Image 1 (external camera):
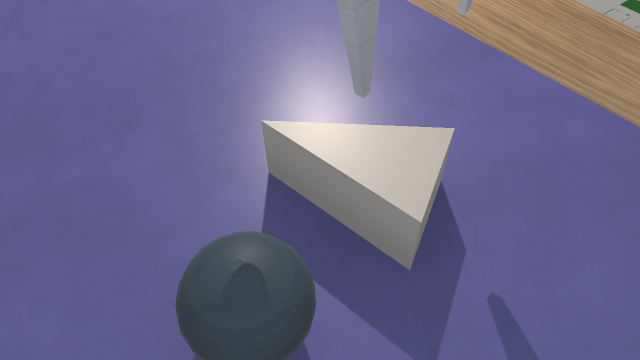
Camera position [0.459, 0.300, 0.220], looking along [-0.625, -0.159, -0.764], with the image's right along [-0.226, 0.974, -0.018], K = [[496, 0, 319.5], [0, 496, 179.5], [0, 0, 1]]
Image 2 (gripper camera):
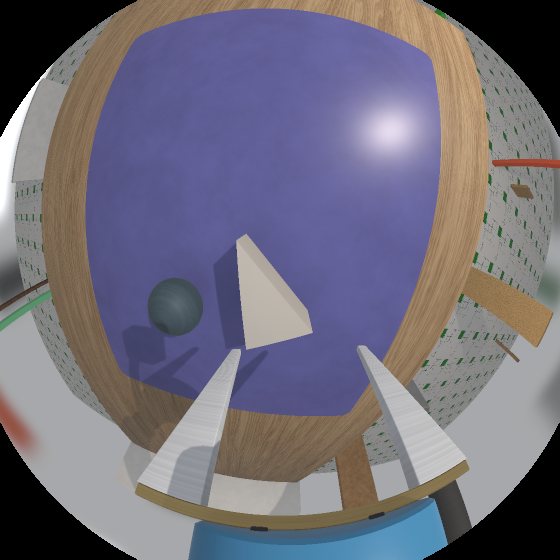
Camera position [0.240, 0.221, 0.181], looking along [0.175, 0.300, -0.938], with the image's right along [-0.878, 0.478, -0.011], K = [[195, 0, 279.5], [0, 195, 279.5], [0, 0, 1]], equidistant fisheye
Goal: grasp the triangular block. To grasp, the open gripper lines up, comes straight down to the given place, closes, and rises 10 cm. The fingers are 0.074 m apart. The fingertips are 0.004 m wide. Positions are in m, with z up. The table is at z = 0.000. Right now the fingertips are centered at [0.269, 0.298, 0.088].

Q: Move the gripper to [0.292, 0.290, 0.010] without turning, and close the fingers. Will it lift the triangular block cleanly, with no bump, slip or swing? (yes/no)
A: yes

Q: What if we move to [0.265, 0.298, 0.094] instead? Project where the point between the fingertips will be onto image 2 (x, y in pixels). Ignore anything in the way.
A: [307, 355]

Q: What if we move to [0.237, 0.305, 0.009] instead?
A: [326, 288]

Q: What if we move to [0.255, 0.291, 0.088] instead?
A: [316, 335]

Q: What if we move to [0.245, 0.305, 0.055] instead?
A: [328, 316]
